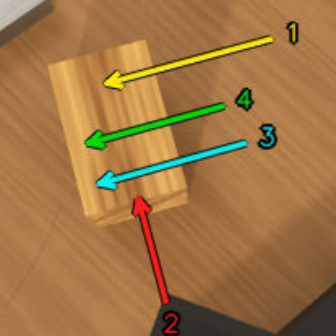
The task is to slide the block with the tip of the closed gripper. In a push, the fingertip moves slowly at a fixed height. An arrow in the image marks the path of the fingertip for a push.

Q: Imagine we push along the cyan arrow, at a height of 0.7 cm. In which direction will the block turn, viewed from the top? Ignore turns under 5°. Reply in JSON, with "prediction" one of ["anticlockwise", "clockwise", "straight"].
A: {"prediction": "clockwise"}
